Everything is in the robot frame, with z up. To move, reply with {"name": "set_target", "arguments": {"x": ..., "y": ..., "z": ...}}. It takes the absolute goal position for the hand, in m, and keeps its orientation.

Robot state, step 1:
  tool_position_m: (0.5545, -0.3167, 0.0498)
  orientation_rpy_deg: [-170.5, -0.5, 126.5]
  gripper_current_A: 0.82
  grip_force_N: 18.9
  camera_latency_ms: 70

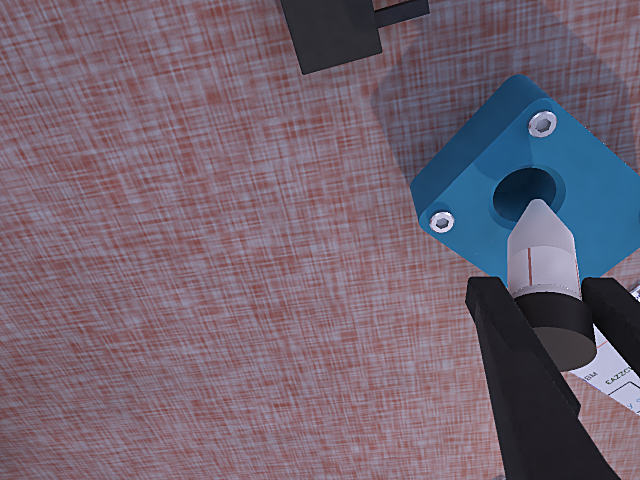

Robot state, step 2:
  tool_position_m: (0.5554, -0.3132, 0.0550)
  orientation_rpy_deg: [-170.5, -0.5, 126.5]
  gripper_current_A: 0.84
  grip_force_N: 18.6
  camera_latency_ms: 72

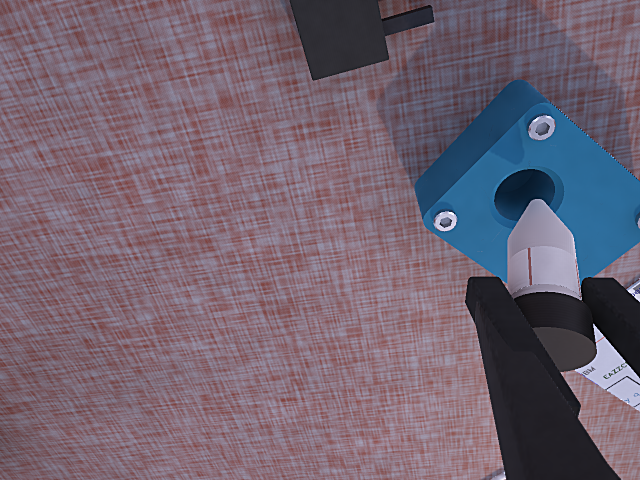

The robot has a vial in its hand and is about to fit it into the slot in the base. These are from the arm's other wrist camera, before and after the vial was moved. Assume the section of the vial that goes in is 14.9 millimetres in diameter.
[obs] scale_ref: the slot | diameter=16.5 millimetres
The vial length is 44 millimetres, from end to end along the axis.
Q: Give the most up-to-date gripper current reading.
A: 0.84 A
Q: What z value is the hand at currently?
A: 0.0550
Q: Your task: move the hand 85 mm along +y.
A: {"name": "set_target", "arguments": {"x": 0.5554, "y": -0.2282, "z": 0.0550}}
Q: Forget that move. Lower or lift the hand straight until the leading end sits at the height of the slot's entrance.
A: {"name": "set_target", "arguments": {"x": 0.5554, "y": -0.3132, "z": 0.0474}}
